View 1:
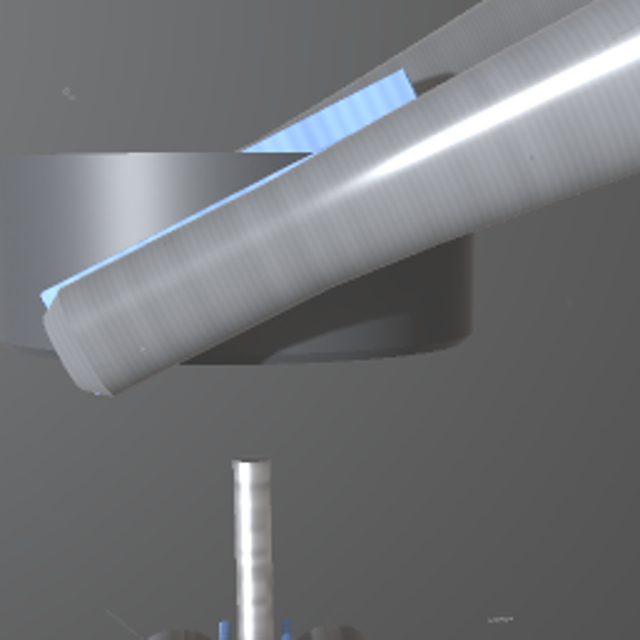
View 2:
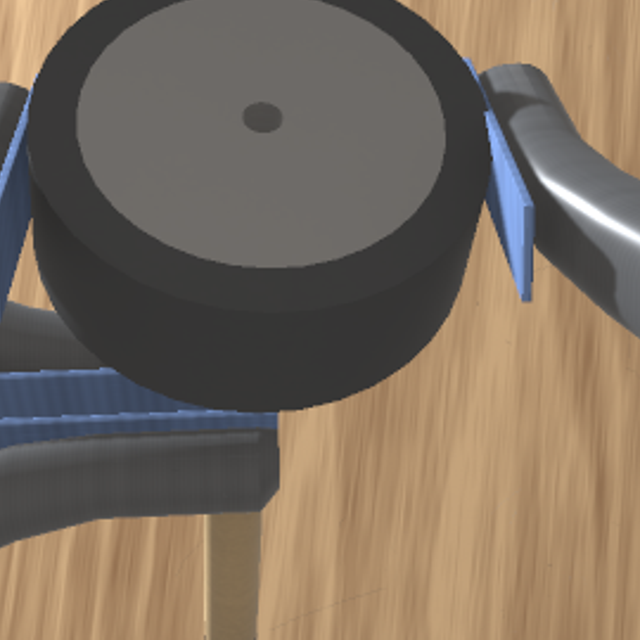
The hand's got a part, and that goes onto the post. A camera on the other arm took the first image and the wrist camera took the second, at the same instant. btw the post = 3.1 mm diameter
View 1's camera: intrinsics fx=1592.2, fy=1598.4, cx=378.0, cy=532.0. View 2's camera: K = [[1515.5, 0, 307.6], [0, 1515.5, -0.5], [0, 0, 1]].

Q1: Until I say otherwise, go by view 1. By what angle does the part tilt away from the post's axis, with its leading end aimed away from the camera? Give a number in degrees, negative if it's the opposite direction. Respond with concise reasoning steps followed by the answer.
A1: If it were straight, the part would be seen about 82° from end-on
It's seen about 85° from end-on
Its tail end leans 85 - 82 = 3° further from the camera, so its leading end points nearer to the camera
Final answer: -3
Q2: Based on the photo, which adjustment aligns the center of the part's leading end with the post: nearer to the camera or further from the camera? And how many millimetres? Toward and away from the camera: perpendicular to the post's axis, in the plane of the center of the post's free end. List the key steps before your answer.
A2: View 1: leading end at [238, 340], post at [251, 458]
View 2: leading end at [251, 226], post at [236, 298]
Let g be the gap along the axis, d the offset away from view 1's camera, and s the offset to the right in view 1
s ≈ -0.8 mm
In view 1 it looks 9.8 mm out along the axis: 0.98 g + 0.21 d = 9.8
In view 2 it looks 1.2 mm across the axis (right is positive): 1.0 d + 0.03 s = 1.2
Solving: g = 9.7 mm, d = 1.2 mm
Final answer: 1.2 mm nearer
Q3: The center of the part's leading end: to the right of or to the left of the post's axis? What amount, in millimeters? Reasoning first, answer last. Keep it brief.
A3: Leading end at [238, 340], post at [251, 458]
Gap along the axis ≈ 9.7 mm
Pushed straight on, it lands at [241, 455]
Its miss has a component of 10.0 px to the left
Scale that way ≈ 11.89 px/mm
Offset = 10.0 / 11.89 = 0.8 mm
Final answer: 0.8 mm left
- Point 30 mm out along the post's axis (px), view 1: [242, 86]
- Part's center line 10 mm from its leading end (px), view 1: [235, 218]
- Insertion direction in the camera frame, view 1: [0.00, 0.97, 0.25]
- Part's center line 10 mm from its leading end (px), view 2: [259, 154]
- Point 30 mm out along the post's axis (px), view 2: [240, 79]
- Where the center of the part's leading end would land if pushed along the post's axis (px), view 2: [249, 290]
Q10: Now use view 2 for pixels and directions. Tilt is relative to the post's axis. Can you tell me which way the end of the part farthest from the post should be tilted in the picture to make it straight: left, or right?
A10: Left
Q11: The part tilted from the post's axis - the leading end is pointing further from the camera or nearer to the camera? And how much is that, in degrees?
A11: 0°
